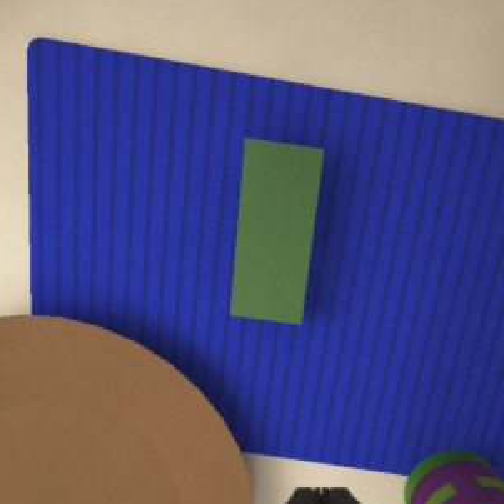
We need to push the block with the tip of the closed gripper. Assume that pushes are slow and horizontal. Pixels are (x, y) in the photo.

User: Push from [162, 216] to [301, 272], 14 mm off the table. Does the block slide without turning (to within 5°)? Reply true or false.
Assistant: false
